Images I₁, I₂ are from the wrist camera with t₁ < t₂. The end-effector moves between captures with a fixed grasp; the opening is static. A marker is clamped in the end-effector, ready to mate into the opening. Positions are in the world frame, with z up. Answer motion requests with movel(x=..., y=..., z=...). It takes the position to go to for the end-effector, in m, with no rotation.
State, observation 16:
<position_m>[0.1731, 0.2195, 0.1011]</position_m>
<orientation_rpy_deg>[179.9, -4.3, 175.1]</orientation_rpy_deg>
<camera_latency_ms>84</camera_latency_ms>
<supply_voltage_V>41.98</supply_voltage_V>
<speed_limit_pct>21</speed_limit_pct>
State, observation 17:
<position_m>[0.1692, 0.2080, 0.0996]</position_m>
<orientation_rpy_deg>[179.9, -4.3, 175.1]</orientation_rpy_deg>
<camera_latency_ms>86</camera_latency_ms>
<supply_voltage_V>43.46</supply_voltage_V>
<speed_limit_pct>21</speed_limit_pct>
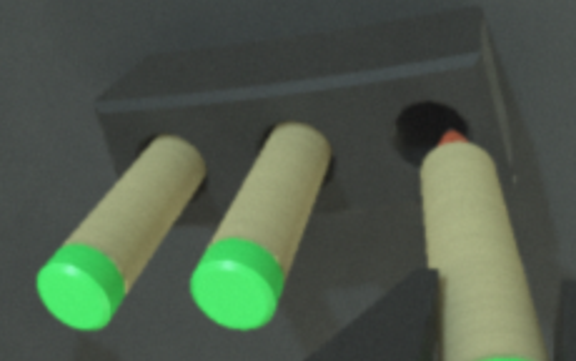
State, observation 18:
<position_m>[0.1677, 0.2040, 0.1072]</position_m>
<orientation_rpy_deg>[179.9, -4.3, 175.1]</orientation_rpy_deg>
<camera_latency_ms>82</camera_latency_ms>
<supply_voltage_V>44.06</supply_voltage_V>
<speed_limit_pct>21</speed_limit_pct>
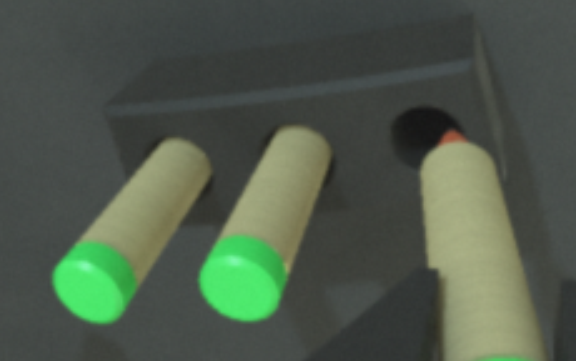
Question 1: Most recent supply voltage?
44.06 V
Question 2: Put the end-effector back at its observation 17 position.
movel(x=0.1692, y=0.2080, z=0.0996)
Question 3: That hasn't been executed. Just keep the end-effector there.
movel(x=0.1677, y=0.2040, z=0.1072)
